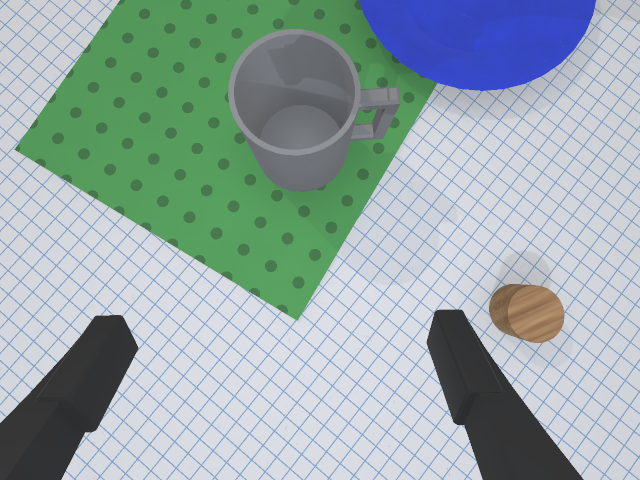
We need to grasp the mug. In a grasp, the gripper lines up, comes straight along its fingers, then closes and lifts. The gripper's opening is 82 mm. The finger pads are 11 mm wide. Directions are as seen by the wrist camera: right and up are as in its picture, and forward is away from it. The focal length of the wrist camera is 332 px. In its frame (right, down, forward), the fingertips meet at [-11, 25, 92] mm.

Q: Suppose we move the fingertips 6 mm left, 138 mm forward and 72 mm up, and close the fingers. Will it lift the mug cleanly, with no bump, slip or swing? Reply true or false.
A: false

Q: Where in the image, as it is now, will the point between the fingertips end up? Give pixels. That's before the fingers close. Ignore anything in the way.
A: [295, 171]

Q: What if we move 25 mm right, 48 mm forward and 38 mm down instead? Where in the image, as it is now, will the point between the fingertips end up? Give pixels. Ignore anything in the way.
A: [354, 389]

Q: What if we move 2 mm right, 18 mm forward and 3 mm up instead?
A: [292, 304]
